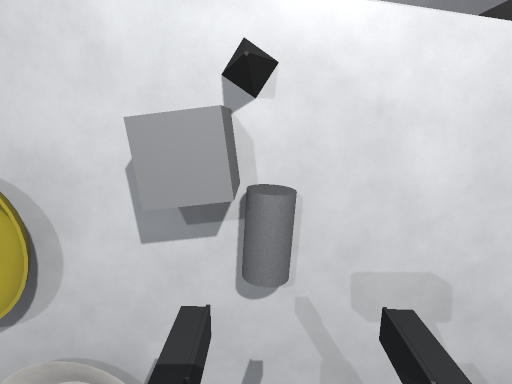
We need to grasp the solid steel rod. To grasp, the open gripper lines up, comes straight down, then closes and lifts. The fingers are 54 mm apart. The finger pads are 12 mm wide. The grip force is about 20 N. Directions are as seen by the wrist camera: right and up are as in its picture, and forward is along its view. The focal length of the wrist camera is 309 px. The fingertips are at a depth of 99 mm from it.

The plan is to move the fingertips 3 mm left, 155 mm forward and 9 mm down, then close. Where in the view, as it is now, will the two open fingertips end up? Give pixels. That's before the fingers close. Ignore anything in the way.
(235, 253) and (301, 253)

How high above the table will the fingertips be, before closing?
9 mm

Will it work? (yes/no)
yes
